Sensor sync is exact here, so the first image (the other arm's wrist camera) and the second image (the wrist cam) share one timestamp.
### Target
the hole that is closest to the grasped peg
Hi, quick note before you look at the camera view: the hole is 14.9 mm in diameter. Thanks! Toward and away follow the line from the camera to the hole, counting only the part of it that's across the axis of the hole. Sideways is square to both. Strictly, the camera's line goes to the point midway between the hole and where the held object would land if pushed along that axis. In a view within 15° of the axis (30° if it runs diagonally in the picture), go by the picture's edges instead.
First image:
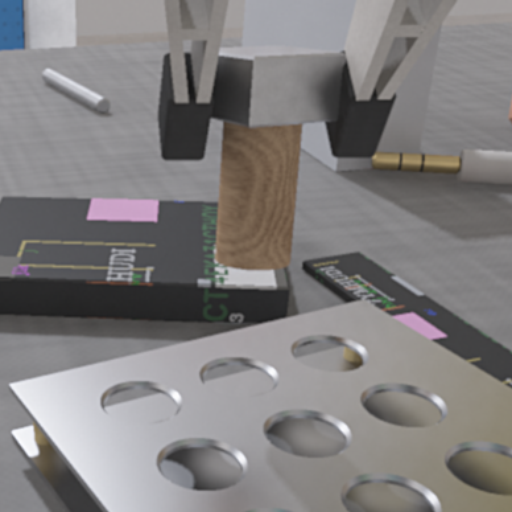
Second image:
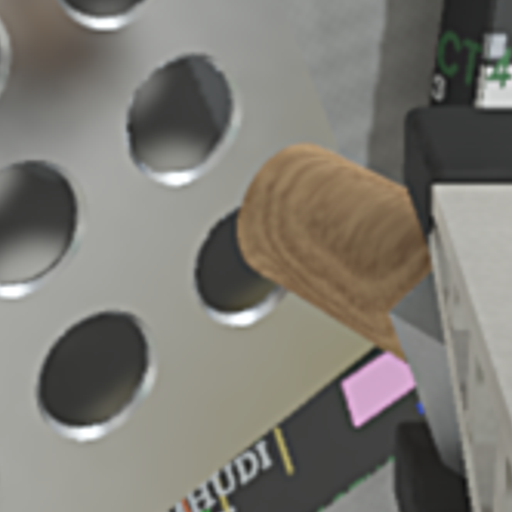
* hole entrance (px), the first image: (238, 376)
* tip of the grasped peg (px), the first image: (252, 260)
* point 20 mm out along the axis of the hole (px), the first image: (246, 289)
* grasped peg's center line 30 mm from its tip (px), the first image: (264, 100)
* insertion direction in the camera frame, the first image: [0.01, 0.87, 0.49]
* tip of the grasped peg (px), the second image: (291, 209)
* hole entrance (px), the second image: (184, 118)
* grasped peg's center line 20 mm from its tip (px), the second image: (428, 286)
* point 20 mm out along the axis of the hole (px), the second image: (271, 178)
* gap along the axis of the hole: 27.4 mm
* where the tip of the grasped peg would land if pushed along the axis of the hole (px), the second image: (168, 123)
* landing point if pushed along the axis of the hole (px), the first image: (241, 381)
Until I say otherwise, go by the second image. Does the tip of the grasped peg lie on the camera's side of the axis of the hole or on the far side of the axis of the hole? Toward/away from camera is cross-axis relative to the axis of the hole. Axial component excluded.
camera's side
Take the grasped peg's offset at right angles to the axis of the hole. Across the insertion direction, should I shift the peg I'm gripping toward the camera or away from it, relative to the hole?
I should shift it away from the camera.
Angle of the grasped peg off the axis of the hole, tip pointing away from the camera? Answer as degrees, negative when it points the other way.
-6
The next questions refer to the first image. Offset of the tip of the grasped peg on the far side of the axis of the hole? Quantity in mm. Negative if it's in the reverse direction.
-2.1
